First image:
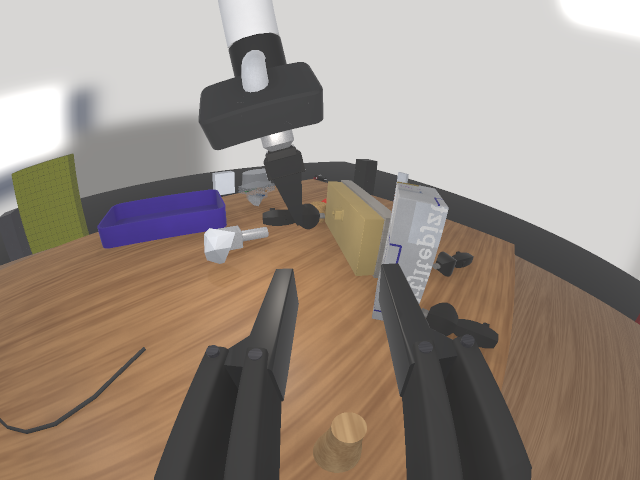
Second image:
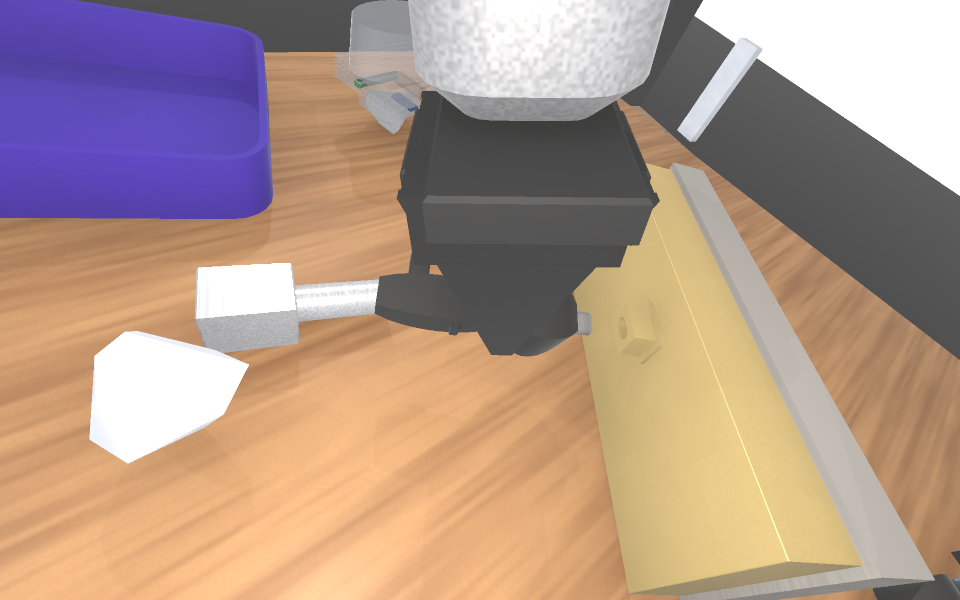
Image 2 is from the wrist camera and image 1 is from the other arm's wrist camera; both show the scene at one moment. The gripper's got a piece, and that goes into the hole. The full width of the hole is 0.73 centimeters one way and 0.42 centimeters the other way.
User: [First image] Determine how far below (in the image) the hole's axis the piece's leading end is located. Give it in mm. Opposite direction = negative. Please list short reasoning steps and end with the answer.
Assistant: Tip at (324, 215), hole at (333, 213)
Gap along the axis ≈ 9.1 mm
Pushed straight in, it lands at (332, 215)
Its miss has a component of 2.2 px down in the image
Scale that way ≈ 0.96 px/mm
Offset = 2.2 / 0.96 = 2.3 mm
So: 2.3
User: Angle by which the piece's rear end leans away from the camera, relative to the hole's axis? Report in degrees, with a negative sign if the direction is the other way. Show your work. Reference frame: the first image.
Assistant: If it were straight, the piece would be seen about 77° from end-on
It's seen about 76° from end-on
Its rear end leans 77 - 76 = 1° toward the camera, so its tip points away from the camera
So: -1
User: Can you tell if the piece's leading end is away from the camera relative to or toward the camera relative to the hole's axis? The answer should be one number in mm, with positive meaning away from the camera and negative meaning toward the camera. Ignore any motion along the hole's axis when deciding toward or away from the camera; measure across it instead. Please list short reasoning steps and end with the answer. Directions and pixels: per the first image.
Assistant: The first image: tip at (324, 215), hole at (333, 213)
The second image: tip at (589, 324), hole at (622, 328)
Let g be the gap along the axis, d the offset away from the first image's camera, and s the offset downward in the first image
s ≈ 2.3 mm
In the first image it looks 9.5 mm out along the axis: 0.96 g + 0.26 d = 9.5
In the second image it looks 0.6 mm across the axis (down is positive): -0.48 d + 0.88 s = 0.6
Solving: g = 9.1 mm, d = 3.0 mm
So: 3.0
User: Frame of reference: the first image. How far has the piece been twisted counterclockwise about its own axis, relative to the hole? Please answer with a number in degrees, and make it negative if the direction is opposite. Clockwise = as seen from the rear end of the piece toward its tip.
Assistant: -17
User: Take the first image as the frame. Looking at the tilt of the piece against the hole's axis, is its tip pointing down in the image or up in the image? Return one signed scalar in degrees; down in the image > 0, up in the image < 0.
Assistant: -2
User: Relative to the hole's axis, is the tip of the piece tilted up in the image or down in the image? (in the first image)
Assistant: up
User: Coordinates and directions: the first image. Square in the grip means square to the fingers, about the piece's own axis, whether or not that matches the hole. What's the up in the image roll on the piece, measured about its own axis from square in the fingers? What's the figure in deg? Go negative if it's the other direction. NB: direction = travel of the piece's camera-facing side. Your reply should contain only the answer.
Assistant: -18
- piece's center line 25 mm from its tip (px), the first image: (300, 216)
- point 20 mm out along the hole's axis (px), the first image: (314, 213)
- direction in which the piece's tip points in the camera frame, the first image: [0.97, -0.06, 0.23]
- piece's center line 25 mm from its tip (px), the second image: (510, 313)
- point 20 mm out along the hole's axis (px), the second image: (560, 316)
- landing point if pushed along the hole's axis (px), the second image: (615, 329)
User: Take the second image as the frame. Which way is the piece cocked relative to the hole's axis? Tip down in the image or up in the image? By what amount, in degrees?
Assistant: up, 2 degrees
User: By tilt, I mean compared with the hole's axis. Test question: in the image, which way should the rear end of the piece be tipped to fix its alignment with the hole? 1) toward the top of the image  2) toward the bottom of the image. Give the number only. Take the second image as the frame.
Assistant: 1
